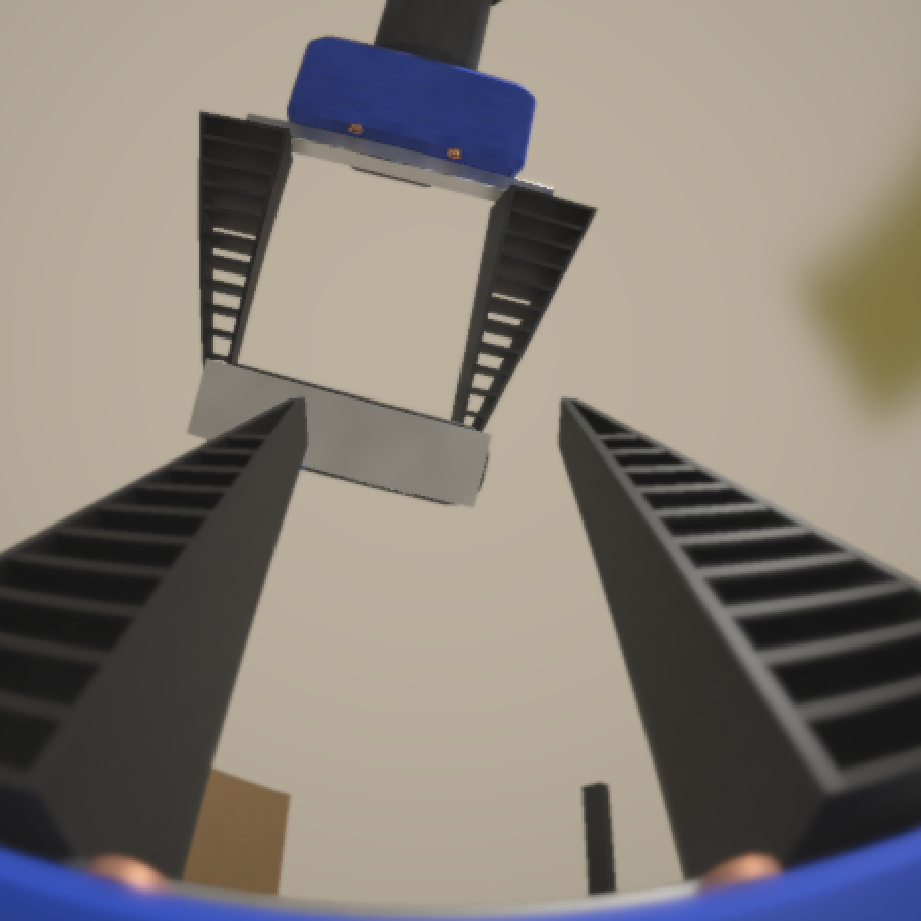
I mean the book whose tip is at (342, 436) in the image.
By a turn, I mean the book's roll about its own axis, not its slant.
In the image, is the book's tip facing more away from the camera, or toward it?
toward
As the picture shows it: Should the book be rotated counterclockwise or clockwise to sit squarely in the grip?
counterclockwise
